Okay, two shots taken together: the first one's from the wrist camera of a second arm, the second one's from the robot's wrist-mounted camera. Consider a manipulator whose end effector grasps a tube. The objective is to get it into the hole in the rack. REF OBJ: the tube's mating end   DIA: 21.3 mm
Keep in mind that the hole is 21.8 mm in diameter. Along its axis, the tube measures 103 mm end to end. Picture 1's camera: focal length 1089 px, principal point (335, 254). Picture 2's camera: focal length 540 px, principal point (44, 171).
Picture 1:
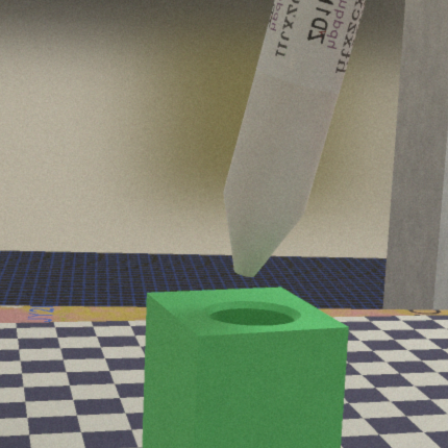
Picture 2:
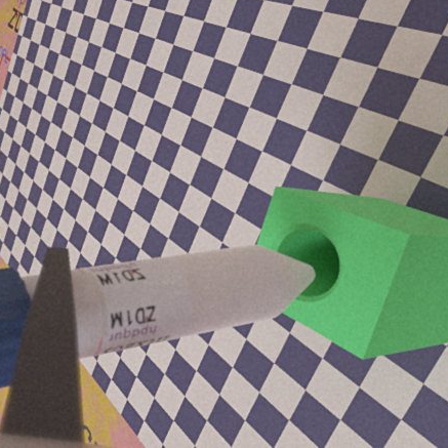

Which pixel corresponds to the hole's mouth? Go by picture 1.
(251, 312)
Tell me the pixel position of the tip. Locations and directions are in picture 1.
(244, 273)
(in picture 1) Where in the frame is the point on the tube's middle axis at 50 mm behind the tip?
(296, 85)
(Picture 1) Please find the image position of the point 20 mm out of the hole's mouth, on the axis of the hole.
(255, 235)
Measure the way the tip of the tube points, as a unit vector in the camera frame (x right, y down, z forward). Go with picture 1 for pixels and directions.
[-0.28, 0.94, 0.22]
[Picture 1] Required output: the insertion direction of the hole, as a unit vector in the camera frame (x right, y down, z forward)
[-0.06, 0.98, 0.19]
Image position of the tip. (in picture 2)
(307, 273)
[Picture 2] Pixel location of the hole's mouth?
(303, 262)
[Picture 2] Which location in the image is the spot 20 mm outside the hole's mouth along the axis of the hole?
(265, 262)
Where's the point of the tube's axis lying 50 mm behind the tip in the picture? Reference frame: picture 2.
(170, 296)
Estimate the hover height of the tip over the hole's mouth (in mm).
8.7 mm
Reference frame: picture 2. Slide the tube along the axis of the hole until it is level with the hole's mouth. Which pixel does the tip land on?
(323, 272)
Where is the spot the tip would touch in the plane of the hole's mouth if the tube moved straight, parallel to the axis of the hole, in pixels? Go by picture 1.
(242, 306)
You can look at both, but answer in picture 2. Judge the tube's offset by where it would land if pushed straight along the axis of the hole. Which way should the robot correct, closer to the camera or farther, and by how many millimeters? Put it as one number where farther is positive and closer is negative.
+6.4 mm
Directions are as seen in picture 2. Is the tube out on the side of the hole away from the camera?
No
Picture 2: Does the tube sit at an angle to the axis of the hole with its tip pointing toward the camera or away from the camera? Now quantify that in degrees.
Toward, 11.1°
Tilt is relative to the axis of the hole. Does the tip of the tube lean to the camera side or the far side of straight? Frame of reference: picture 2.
It leans to the camera side, by 11.1°.
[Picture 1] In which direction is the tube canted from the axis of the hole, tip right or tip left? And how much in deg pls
Left, 12.4°
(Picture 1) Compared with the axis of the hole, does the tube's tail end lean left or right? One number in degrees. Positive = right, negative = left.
12.4
